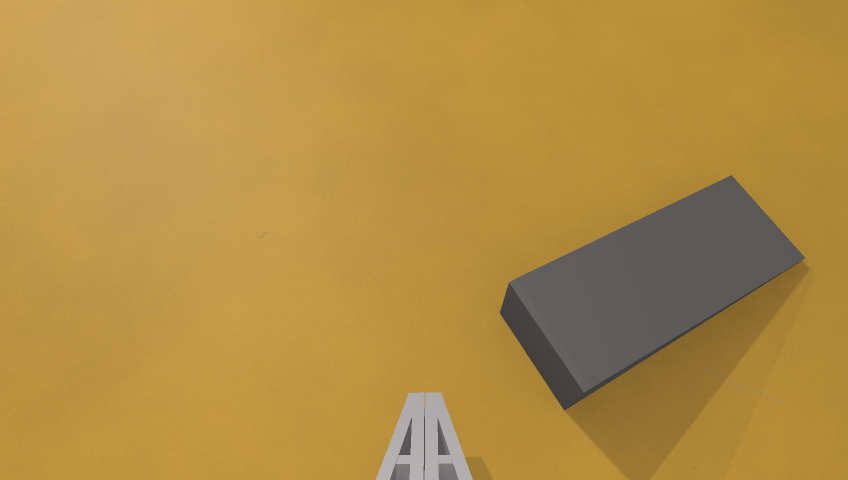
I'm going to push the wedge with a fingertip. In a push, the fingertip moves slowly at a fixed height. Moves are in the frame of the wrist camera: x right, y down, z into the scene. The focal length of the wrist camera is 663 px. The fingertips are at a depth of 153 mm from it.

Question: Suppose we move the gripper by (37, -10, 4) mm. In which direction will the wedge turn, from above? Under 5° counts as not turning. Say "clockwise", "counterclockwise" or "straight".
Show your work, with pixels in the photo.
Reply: The push goes from (425, 415) to (580, 368).
In the photo, it goes mostly right.
The center of mass is at (629, 295). Projected to the push's height, it's at (633, 290).
The push's line passes below the center of mass.
Pushing right, below the center of mass, turns it counterclockwise.
Answer: counterclockwise

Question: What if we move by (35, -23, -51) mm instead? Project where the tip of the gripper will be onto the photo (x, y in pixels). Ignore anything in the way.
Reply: (653, 356)

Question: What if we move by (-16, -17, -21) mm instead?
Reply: (346, 358)

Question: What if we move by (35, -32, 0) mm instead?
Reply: (575, 278)
